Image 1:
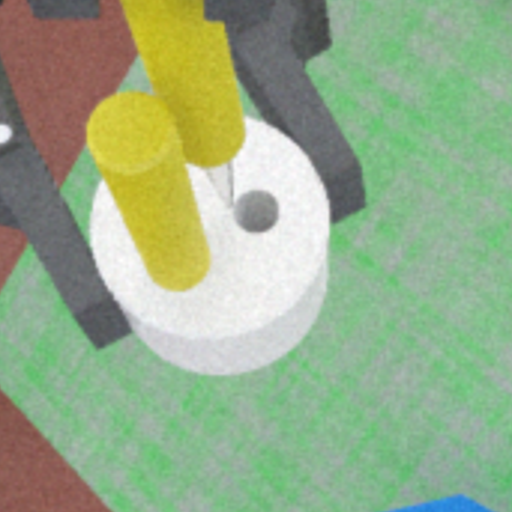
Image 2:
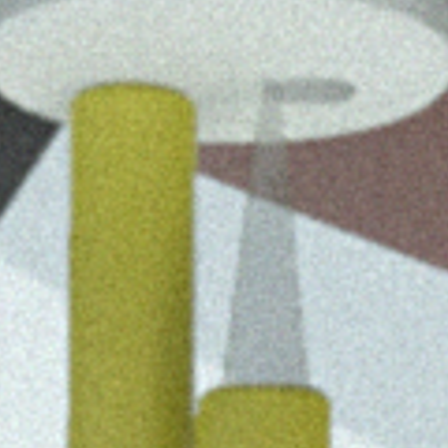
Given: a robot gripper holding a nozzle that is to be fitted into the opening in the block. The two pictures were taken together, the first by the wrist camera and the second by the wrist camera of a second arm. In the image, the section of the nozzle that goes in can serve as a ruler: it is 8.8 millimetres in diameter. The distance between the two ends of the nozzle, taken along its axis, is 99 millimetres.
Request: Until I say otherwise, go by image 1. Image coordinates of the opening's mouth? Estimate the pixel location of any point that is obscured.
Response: (256, 211)
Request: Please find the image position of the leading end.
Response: (229, 204)
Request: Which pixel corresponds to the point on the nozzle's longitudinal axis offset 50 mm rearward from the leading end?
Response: (195, 89)
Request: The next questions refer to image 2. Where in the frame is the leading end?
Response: (270, 81)
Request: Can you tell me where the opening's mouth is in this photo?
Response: (311, 91)
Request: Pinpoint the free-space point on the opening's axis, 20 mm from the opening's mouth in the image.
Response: (312, 280)
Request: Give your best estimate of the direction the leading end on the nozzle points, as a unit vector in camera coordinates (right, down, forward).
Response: [0.01, -0.99, 0.14]
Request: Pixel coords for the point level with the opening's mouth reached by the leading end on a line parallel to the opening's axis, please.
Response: (270, 79)
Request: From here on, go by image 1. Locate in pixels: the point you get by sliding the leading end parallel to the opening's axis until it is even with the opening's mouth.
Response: (229, 204)
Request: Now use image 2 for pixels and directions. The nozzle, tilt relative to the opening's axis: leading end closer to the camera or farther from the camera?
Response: Farther
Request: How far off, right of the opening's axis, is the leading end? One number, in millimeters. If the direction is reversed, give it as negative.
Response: -4.2
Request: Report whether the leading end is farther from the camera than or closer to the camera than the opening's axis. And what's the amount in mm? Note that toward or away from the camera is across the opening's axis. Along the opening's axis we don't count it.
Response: Closer, 4.0 mm
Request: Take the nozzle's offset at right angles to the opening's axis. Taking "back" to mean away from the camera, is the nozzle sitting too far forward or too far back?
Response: too far forward
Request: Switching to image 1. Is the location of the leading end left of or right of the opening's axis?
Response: Left
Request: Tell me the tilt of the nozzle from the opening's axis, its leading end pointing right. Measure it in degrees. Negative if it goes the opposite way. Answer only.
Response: 2
